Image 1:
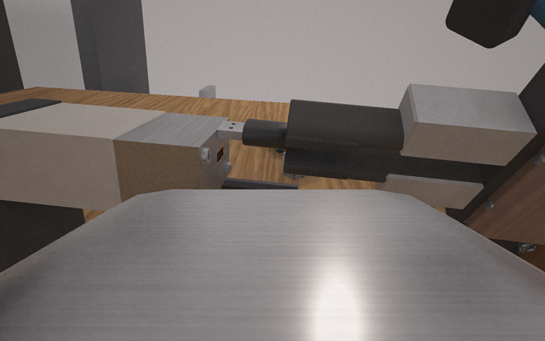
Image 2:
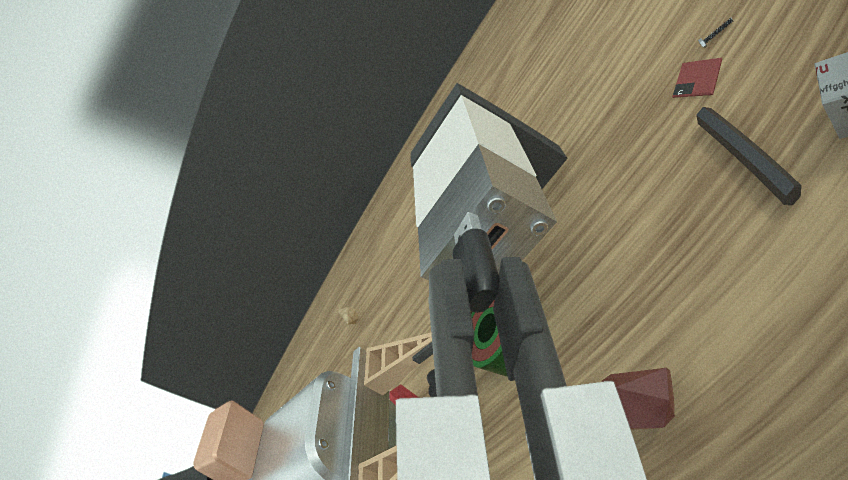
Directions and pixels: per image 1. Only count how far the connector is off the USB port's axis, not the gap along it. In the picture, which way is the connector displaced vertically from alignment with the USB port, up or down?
Up
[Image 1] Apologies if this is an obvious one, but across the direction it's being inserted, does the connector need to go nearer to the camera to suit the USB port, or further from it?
further
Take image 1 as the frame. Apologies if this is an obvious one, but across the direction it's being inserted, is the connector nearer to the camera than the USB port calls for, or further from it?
nearer
